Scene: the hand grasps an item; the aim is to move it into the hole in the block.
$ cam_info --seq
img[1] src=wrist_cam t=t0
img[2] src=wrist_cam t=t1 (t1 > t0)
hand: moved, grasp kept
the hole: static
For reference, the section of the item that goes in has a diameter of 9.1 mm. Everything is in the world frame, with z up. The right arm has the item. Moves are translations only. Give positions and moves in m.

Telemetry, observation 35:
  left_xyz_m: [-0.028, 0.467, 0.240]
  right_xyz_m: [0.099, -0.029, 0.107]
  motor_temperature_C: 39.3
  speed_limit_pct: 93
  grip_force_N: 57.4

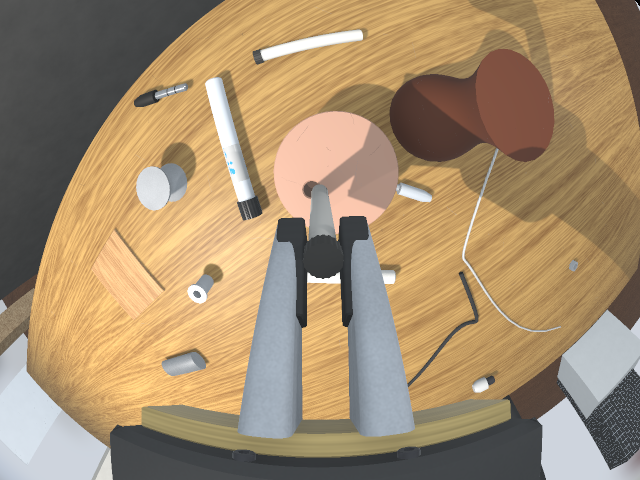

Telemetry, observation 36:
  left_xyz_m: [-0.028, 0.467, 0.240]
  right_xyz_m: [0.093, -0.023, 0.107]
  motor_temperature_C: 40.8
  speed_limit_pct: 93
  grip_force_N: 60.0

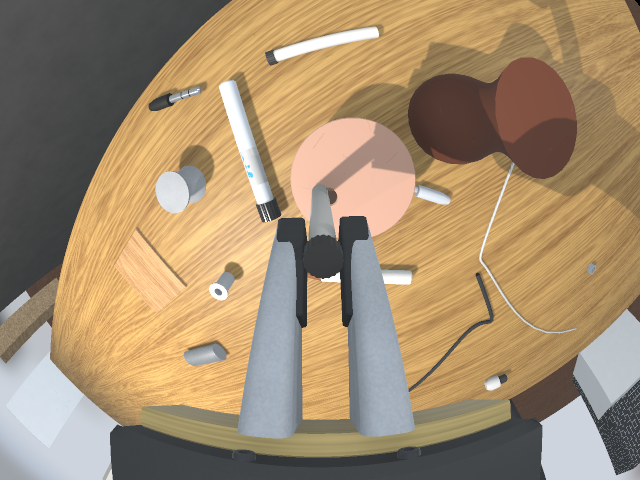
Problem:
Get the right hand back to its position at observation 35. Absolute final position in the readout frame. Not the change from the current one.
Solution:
[0.099, -0.029, 0.107]

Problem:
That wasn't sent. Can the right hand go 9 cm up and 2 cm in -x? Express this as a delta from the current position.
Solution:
[-0.020, 0.000, 0.090]
